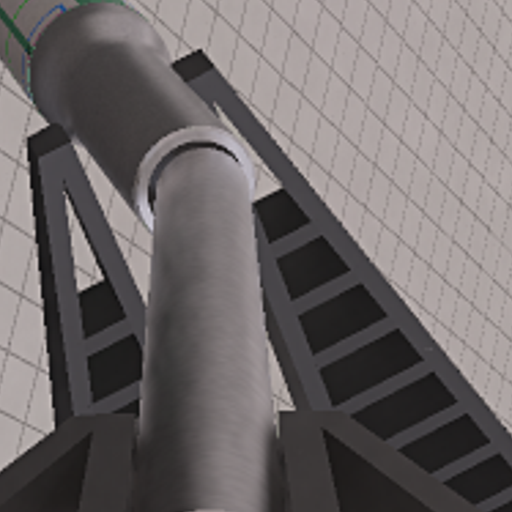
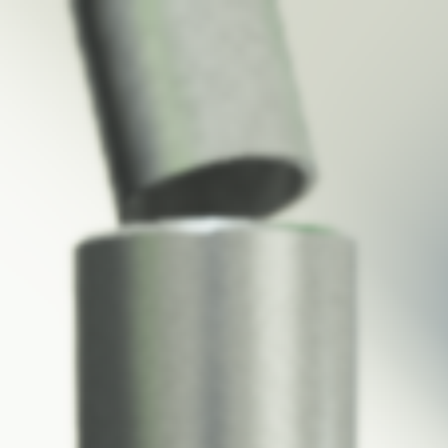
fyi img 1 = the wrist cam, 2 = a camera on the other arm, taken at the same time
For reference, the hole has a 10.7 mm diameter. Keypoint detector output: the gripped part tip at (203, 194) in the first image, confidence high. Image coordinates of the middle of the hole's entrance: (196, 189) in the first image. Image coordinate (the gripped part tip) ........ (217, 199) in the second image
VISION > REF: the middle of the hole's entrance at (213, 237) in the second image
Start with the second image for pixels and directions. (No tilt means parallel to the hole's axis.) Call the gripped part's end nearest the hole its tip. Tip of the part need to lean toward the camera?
No

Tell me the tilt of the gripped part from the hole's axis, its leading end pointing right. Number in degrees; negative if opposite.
12

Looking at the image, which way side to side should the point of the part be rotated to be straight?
Left

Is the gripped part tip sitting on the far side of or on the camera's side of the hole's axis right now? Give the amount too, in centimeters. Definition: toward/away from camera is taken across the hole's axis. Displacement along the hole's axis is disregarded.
0.0 cm
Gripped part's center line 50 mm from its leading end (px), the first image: (205, 330)
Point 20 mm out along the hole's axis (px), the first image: (255, 259)
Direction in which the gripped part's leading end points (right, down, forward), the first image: [0.00, -0.36, 0.93]
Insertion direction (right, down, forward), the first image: [-0.28, -0.46, 0.84]
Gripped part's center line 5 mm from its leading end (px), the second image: (194, 99)
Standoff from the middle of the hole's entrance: 0.2 cm
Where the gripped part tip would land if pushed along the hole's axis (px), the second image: (217, 236)
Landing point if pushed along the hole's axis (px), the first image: (198, 189)
